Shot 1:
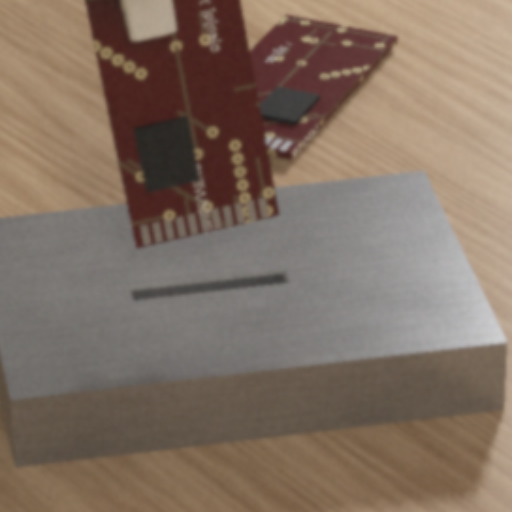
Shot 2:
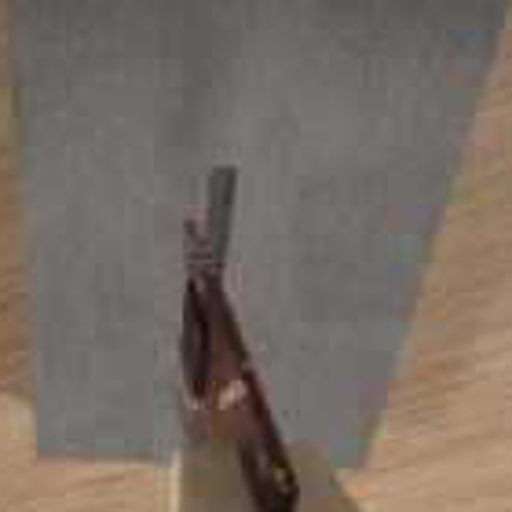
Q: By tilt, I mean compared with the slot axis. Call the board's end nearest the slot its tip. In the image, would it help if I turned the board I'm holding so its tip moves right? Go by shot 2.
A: Yes

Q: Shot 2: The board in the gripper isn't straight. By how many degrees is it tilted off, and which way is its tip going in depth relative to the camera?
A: 7°, tip away from the camera

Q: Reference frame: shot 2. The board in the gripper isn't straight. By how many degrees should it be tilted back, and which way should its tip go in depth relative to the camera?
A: 7°, tip toward the camera

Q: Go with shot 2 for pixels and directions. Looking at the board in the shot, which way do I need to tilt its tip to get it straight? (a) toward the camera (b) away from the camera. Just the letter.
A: a

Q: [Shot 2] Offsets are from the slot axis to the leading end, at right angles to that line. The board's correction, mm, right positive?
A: 4.6 mm

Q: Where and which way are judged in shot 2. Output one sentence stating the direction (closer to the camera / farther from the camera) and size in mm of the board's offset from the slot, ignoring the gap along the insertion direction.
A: The board is 1.5 mm closer to the camera.

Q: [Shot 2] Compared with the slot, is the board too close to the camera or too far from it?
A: Too close
